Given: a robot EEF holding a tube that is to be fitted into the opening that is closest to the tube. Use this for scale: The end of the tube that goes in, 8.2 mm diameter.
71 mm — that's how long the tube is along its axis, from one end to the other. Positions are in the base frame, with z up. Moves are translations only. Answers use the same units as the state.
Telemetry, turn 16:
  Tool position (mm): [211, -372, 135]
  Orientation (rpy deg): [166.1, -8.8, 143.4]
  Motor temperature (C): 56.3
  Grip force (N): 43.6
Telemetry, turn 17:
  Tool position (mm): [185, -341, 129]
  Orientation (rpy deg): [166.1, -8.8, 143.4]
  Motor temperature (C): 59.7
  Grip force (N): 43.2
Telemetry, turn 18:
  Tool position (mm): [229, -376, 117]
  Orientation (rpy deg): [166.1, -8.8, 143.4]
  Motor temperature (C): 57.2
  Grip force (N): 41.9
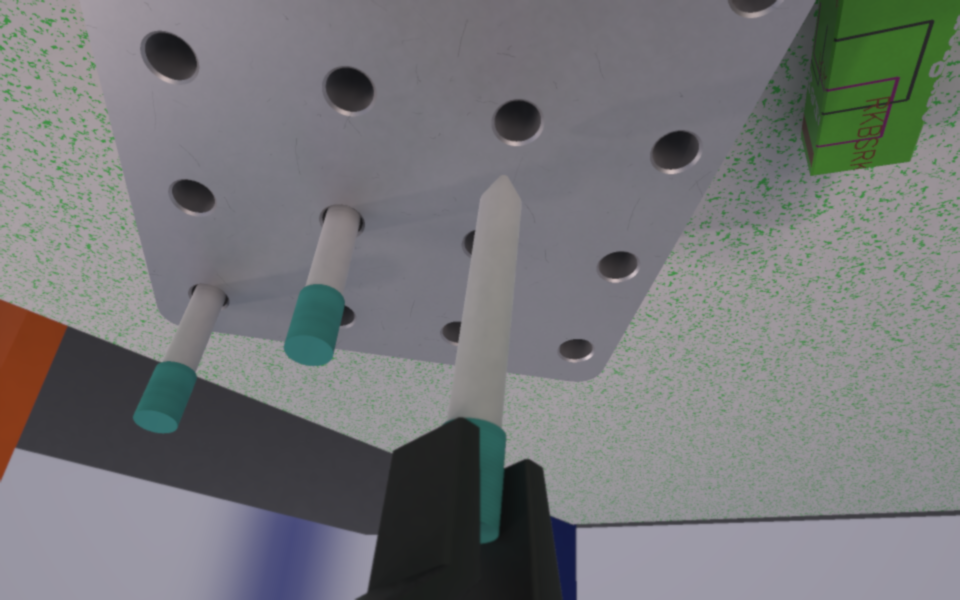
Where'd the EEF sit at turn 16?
[211, -372, 135]
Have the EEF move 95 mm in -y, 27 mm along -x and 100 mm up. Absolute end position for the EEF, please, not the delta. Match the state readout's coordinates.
[202, -471, 217]
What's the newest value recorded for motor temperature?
57.2 C
